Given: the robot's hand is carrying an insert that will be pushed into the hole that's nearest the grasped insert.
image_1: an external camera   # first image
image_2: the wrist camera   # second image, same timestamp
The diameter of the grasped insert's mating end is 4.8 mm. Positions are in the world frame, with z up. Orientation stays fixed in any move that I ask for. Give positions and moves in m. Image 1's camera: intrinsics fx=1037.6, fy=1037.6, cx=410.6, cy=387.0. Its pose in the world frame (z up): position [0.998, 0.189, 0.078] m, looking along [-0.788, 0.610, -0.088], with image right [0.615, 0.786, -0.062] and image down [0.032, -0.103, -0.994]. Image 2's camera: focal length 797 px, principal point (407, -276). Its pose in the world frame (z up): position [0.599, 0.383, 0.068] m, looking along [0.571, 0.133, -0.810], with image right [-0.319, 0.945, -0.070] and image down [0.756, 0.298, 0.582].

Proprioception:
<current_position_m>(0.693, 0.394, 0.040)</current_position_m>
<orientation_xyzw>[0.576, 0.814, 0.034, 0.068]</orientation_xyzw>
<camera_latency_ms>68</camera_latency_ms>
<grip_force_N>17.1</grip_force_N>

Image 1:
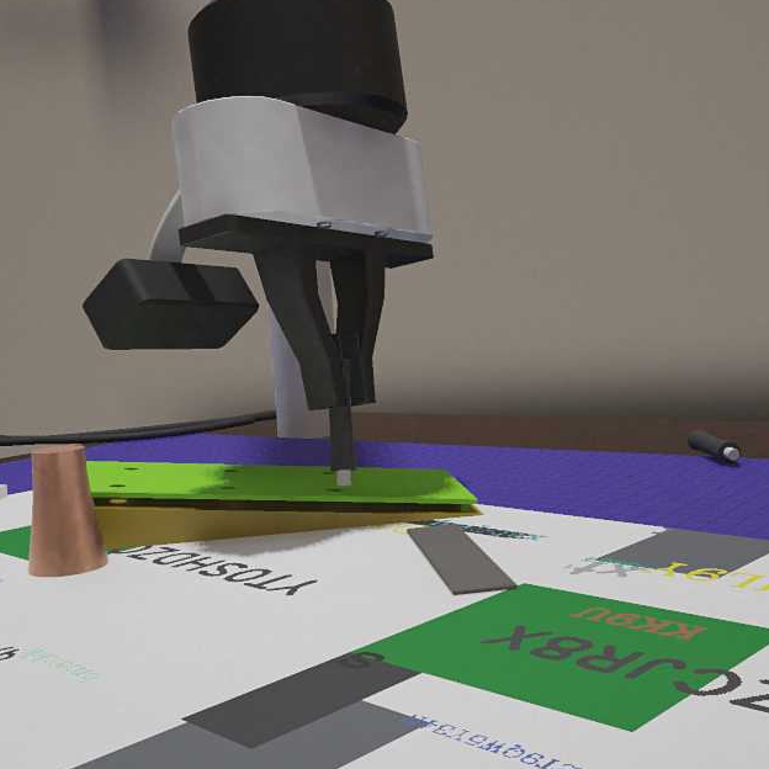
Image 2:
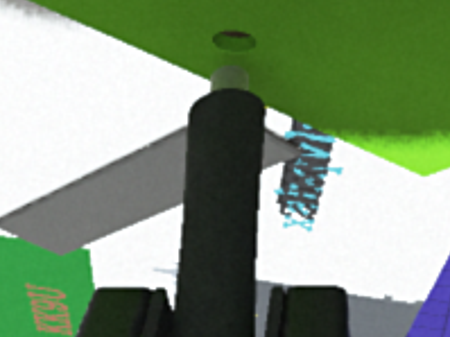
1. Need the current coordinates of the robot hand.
(0.693, 0.394, 0.040)
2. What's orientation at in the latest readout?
[0.576, 0.814, 0.034, 0.068]
